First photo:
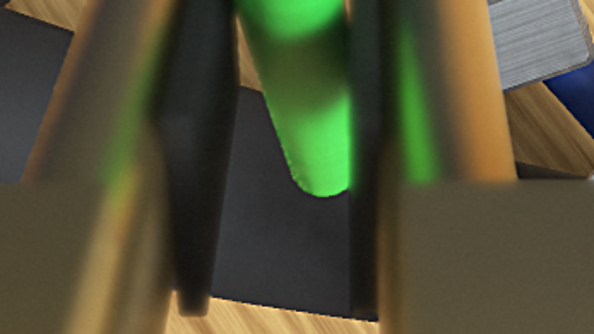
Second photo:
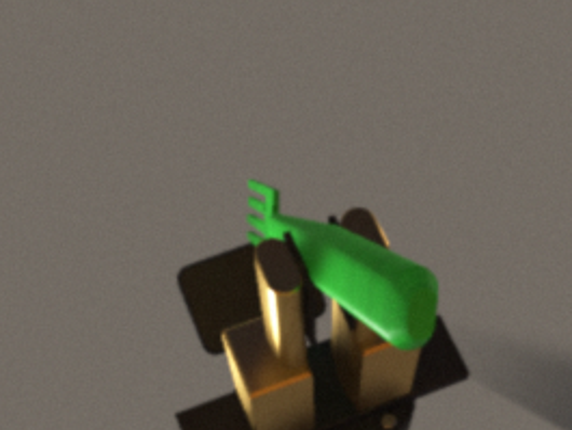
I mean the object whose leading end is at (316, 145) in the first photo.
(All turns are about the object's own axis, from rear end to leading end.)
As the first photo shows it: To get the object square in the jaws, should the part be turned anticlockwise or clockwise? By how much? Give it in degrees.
Clockwise, 20.2°

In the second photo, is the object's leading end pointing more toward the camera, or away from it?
Toward

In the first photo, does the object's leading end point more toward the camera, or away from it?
Away

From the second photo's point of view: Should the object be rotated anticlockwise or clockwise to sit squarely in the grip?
Anticlockwise

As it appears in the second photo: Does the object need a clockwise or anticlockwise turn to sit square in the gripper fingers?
Anticlockwise

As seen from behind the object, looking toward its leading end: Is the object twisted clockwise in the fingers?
No
